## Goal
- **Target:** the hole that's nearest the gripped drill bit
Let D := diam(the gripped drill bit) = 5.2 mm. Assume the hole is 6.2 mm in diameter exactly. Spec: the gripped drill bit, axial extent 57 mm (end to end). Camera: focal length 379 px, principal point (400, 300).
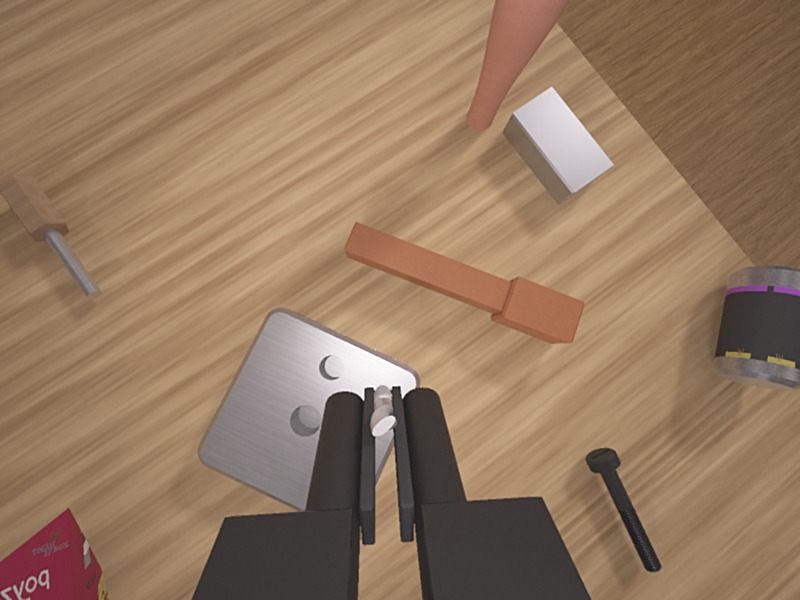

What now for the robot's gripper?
It's lined up and straight, so slide it straight in.
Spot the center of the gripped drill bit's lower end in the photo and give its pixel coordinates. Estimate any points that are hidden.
(382, 392)
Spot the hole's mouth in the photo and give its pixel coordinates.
(382, 391)
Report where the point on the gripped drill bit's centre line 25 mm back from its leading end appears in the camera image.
(382, 402)
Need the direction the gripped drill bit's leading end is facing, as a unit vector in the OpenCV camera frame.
[-0.05, 0.13, 0.99]
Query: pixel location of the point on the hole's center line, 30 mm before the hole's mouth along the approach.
(383, 404)
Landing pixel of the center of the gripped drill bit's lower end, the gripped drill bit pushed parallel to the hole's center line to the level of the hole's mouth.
(382, 391)
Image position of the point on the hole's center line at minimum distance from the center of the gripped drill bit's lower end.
(382, 392)
